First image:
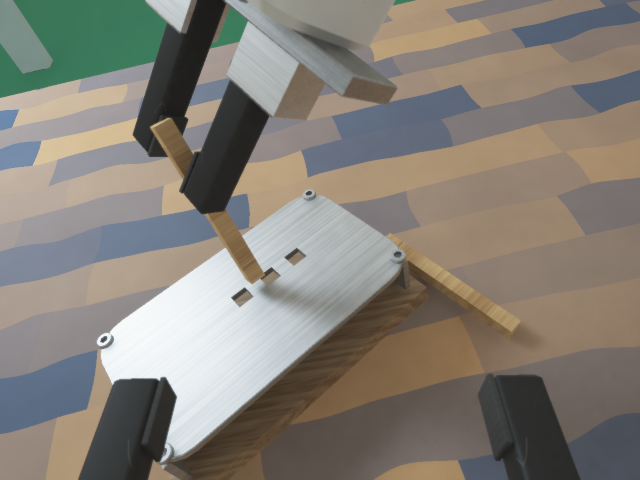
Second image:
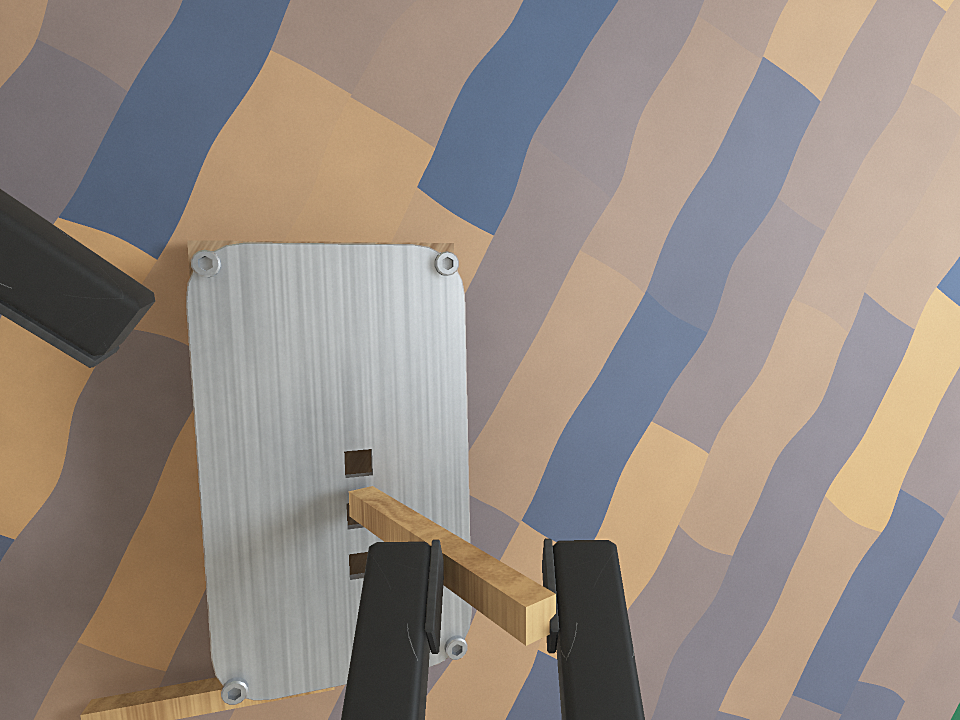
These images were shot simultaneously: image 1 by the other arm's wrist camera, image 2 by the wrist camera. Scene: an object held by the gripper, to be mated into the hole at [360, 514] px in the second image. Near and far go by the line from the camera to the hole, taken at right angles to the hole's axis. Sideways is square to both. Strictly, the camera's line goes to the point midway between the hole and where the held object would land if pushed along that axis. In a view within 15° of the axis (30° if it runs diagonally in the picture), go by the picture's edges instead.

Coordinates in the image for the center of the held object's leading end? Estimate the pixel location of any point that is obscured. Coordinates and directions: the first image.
(255, 277)

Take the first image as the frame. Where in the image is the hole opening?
(269, 276)

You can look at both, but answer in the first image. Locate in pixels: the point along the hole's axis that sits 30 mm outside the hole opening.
(247, 231)

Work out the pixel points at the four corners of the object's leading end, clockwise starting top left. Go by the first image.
(245, 279), (258, 270), (265, 275), (252, 284)

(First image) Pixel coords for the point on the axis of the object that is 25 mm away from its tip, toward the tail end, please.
(227, 231)

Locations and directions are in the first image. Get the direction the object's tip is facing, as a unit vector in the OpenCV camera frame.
[0.39, 0.79, 0.47]

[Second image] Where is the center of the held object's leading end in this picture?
(361, 501)

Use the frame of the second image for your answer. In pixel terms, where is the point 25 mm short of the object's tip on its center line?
(405, 530)

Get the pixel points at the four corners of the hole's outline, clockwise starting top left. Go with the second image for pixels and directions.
(346, 503), (374, 500), (375, 526), (347, 529)

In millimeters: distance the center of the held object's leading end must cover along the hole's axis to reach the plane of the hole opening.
5.2 mm

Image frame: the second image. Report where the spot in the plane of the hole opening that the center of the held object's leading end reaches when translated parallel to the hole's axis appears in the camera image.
(359, 495)

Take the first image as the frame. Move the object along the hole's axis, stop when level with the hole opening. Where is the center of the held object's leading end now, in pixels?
(259, 284)

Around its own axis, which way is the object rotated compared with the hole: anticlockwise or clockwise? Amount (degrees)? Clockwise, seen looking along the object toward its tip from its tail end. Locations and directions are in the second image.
0°

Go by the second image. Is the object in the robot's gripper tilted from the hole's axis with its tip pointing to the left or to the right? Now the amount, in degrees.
left, 19°

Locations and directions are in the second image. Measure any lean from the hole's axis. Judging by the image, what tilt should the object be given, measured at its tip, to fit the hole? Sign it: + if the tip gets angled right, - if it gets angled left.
19°

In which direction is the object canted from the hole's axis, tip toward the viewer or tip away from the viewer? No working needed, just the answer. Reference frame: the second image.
toward

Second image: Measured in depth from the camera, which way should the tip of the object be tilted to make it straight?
Away from the camera

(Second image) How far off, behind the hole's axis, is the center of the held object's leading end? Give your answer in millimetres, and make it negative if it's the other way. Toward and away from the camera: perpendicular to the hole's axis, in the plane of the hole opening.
-5.7

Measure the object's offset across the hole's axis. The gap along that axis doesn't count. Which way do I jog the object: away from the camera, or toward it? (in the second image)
away

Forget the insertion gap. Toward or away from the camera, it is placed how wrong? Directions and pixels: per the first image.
Too much toward the camera

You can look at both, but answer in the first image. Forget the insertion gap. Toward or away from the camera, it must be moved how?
Away from the camera
